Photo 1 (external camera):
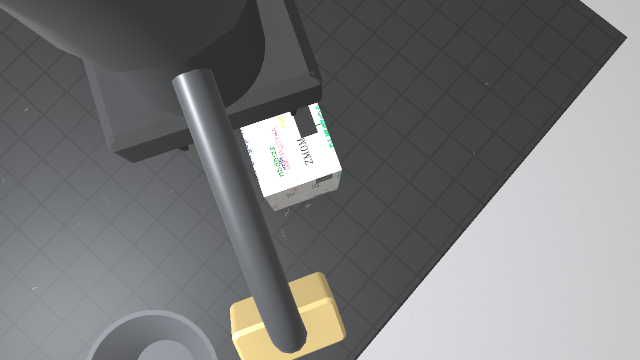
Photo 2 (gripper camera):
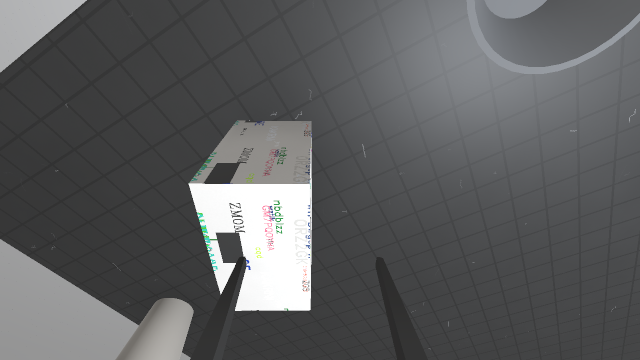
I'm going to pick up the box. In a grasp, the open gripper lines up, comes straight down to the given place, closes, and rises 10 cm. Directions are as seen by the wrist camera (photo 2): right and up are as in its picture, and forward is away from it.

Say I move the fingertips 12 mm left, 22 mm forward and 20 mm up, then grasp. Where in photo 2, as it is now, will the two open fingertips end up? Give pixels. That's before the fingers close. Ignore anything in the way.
(236, 217) and (349, 218)

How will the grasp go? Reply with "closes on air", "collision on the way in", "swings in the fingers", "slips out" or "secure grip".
collision on the way in

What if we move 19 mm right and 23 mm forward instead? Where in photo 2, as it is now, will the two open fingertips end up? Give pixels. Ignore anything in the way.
(286, 249) and (398, 249)

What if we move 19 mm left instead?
(211, 260) and (341, 260)

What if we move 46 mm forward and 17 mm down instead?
(264, 265) and (362, 265)
